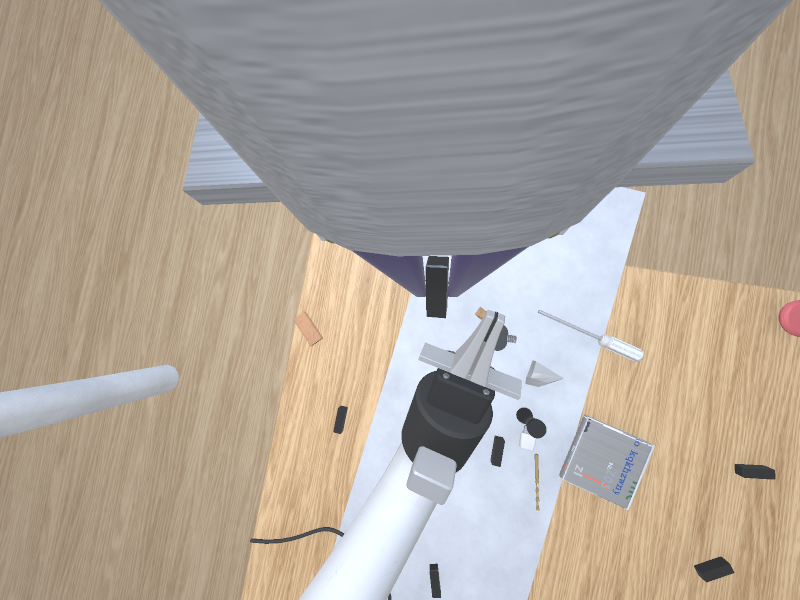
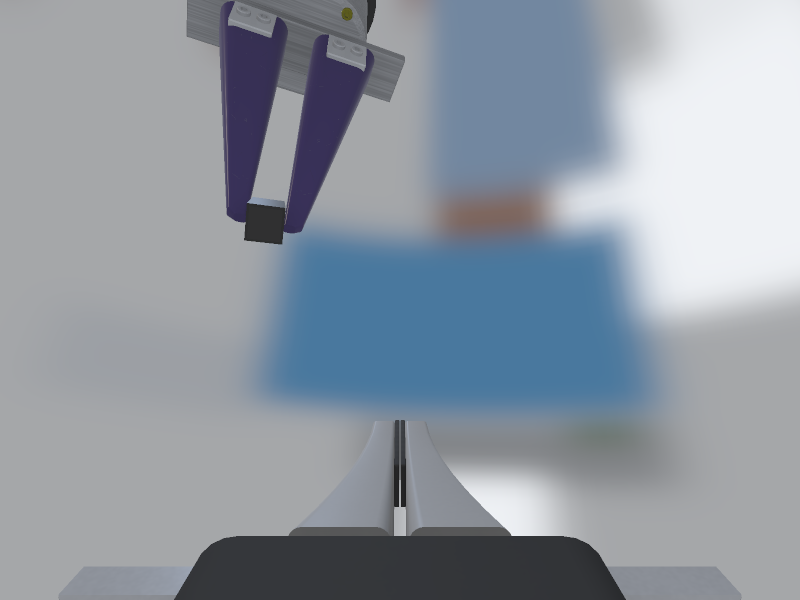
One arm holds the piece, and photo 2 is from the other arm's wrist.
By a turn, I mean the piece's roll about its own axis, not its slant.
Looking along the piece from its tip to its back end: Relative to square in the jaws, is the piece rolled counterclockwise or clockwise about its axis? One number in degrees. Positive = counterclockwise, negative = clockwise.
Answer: +6.2
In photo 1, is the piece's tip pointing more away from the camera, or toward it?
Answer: Away
